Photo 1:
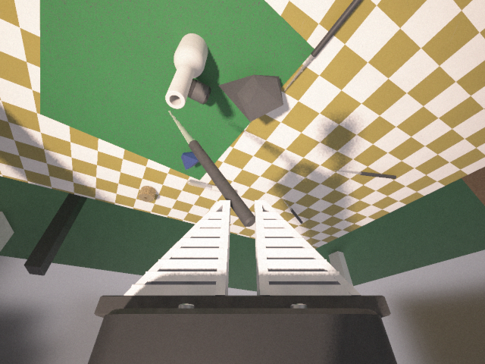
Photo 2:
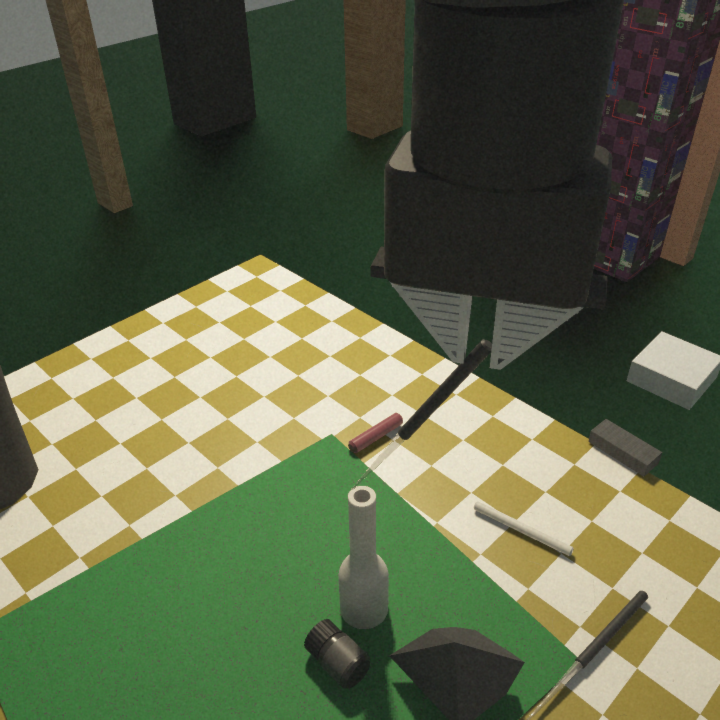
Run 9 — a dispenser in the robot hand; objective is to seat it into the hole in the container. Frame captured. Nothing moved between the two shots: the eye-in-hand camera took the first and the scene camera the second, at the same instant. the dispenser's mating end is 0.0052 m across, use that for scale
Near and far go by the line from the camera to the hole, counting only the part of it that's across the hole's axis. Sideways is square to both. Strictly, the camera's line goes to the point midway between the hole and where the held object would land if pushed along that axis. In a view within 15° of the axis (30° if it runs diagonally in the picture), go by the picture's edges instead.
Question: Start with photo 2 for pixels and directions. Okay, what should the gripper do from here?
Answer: Tilt the dispenser's tail end 31° left and 5° farther from the camera, pivoting on its tip. Move the dispenser 5.3 mm right and 2.8 mm farther from the camera. Then guide it straight in.

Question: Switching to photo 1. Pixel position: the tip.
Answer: (169, 111)

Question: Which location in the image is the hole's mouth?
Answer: (175, 100)

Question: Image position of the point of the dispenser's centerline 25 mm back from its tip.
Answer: (179, 125)

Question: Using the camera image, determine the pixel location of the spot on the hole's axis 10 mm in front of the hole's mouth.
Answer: (172, 107)

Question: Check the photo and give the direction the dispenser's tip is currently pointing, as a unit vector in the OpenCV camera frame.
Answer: [-0.51, -0.62, 0.60]

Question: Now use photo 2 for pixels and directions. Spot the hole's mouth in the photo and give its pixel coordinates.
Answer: (362, 496)

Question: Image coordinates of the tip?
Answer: (352, 489)

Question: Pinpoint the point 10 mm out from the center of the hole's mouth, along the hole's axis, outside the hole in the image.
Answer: (361, 484)

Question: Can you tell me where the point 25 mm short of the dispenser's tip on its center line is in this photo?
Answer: (375, 464)

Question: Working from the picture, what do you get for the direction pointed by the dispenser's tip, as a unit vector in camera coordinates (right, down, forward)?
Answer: [-0.50, 0.63, 0.60]

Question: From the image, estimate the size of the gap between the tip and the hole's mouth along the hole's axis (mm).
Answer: 9.2

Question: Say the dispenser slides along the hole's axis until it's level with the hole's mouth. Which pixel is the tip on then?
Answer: (352, 500)

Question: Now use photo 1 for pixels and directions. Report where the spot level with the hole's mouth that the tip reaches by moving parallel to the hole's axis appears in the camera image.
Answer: (171, 105)

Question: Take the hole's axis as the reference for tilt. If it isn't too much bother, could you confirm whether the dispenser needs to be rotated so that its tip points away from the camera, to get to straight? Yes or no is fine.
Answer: No

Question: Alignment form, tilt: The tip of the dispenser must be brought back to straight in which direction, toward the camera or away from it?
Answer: The tip must be brought back 21° toward the camera.

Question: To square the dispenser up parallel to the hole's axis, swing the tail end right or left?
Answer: Left

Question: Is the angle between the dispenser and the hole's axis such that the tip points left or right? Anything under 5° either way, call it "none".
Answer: Left
